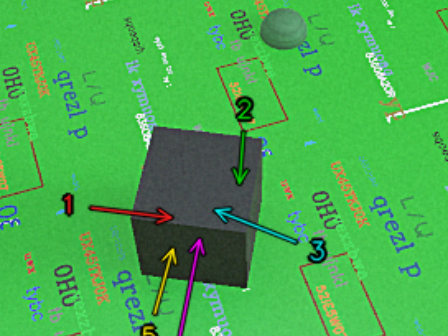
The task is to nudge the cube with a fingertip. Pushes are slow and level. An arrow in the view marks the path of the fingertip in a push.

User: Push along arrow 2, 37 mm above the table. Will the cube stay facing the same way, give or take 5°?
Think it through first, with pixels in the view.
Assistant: The push goes from [243, 132] to [239, 182].
In the view, it goes mostly down.
The center of mass is at [200, 208]. Projected to the push's height, it's at [200, 200].
The push's line passes right of the center of mass.
Pushing down, right of the center of mass, turns it clockwise.
Answer: No.
